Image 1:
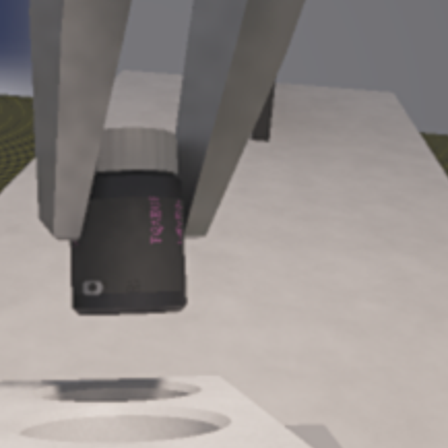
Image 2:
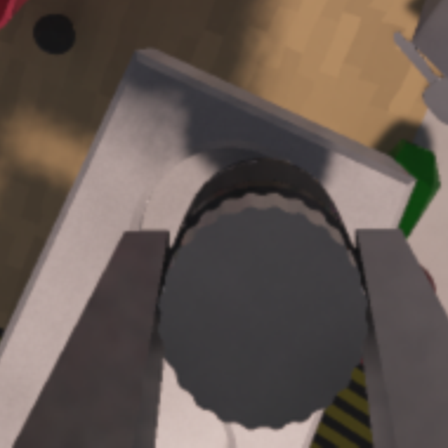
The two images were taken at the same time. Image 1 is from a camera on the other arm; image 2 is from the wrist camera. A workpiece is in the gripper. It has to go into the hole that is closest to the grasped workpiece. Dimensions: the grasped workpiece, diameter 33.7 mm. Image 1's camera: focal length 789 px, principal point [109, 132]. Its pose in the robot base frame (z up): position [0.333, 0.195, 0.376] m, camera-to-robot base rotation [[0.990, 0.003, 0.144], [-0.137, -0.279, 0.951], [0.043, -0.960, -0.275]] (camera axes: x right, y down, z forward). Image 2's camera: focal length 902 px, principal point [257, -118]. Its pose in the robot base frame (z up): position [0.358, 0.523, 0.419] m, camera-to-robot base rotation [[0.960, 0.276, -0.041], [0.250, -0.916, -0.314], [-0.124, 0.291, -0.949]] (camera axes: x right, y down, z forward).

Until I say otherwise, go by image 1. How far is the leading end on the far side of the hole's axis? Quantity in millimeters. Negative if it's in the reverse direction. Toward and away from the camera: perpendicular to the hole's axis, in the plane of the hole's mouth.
8.0
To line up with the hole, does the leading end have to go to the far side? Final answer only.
no
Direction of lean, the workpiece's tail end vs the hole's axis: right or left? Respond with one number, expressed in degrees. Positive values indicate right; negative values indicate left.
-0.6
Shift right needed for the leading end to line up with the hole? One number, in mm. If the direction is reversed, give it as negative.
-4.4
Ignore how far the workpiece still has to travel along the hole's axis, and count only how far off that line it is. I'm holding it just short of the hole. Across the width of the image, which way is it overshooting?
To the right.
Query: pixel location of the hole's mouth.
[116, 390]
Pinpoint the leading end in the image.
[129, 313]
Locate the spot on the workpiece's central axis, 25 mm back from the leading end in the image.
[126, 226]
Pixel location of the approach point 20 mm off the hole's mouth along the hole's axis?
[114, 315]
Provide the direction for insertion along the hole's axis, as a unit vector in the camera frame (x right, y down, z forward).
[0.02, 0.98, -0.19]
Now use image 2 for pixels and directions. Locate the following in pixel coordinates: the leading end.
[262, 240]
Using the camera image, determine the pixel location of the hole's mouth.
[229, 244]
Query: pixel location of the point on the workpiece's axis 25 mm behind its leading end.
[262, 271]
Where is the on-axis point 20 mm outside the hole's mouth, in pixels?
[226, 267]
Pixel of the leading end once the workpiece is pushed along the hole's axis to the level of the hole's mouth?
[261, 220]
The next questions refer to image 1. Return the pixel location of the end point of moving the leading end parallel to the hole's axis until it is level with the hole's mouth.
[131, 386]
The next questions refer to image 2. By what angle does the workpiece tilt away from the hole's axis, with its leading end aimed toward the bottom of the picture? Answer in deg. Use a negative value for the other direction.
0.4
